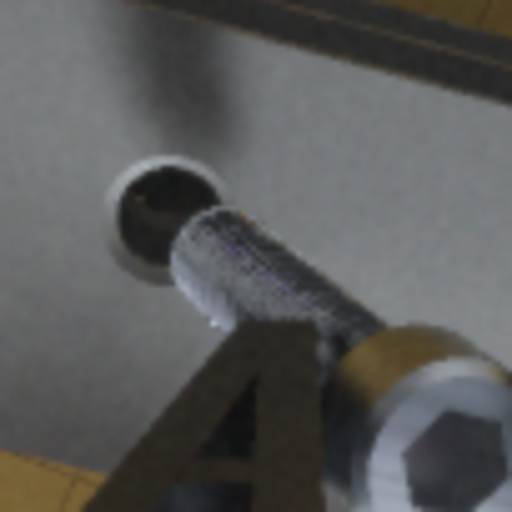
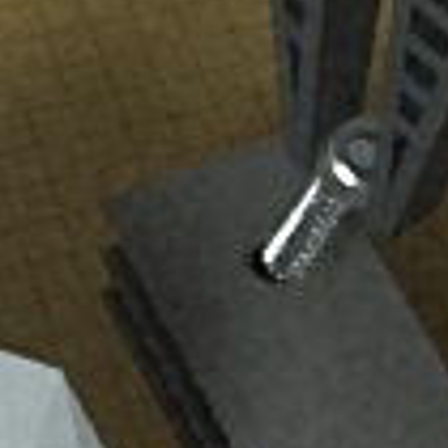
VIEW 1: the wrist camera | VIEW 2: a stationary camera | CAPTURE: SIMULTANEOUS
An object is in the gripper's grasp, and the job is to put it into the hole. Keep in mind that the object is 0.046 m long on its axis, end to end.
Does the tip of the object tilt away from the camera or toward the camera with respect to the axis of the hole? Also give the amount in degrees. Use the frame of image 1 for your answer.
away, 3 deg
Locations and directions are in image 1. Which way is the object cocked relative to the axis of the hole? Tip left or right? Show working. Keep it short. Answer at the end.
Tip at (219, 255)
30 mm back along its center line: (359, 379)
If it were straight, that would be at (208, 397)
The difference has a component of 149.3 px right
At about 15.76 px/mm, that's 149.3 / 15.76 = 9.5 mm
Its rear end leans asin(9.5 / 30) = 18° that way, so its tip points left
Answer: left
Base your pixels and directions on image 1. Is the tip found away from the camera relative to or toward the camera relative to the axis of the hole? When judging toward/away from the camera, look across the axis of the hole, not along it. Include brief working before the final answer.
Image 1: tip at (219, 255), hole at (169, 222)
Image 2: tip at (287, 258), hole at (276, 258)
Let g be the gap along the axis, d the offset away from image 1's camera, and s the offset to the right in image 1
s ≈ 4.0 mm
In image 1 it looks 1.9 mm out along the axis: 0.29 g + 0.96 d - 0.04 s = 1.9
In image 2 it looks 0.0 mm out along the axis: 0.58 g - 0.49 d - 0.65 s = 0.0
Solving: g = 5.0 mm, d = 0.6 mm
Answer: away
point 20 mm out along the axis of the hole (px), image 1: (157, 304)
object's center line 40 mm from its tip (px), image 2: (358, 164)
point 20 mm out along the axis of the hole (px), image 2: (281, 185)
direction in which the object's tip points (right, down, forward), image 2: [-0.24, 0.34, 0.91]
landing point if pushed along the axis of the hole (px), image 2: (286, 276)
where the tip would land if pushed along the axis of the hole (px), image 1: (220, 236)
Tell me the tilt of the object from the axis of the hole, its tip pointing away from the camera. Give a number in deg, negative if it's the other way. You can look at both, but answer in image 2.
13
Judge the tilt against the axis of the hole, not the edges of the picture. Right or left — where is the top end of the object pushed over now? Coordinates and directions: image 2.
It is pushed over to the right.
